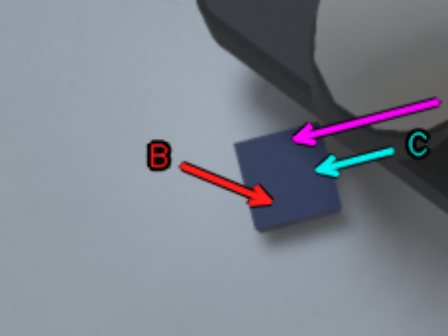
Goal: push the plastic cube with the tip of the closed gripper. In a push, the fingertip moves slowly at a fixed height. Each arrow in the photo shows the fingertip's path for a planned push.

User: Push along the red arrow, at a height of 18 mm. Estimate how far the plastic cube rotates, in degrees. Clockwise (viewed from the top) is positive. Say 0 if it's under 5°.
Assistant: -35
